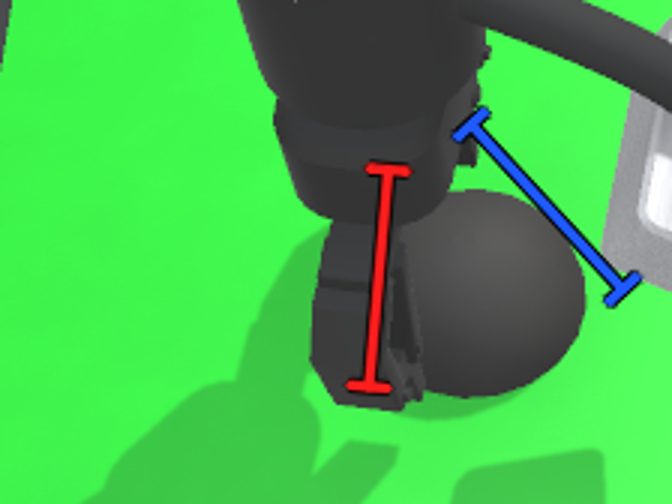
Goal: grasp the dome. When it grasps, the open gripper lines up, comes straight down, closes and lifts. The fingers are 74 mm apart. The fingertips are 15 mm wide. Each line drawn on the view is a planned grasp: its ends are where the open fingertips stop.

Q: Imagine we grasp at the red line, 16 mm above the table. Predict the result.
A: It slips out as the fingers close.
